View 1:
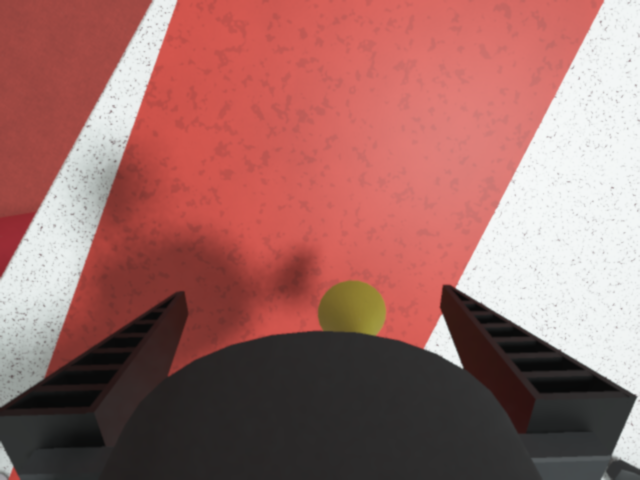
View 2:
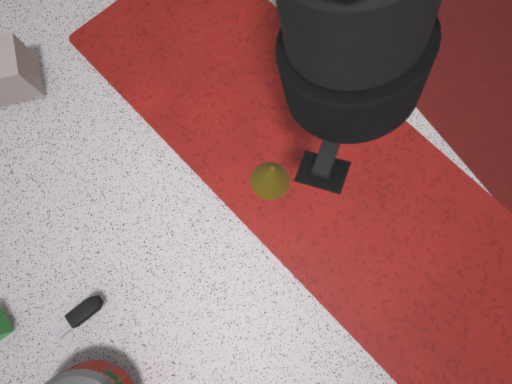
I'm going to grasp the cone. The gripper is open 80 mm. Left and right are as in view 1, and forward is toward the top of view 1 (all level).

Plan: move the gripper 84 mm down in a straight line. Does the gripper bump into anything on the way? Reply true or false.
false
